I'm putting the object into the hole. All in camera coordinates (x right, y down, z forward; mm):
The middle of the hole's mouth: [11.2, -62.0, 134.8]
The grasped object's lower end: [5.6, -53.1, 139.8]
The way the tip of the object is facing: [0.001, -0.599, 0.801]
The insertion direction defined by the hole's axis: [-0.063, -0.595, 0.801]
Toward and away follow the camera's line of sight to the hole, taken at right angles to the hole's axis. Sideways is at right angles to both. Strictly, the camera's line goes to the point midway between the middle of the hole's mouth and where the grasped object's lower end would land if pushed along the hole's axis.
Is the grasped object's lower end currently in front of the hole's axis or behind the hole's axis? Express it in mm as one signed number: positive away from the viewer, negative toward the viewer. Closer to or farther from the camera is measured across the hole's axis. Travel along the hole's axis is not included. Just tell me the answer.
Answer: +7
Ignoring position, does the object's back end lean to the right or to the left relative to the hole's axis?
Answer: Left
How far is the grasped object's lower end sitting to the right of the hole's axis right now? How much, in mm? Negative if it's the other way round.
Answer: -9
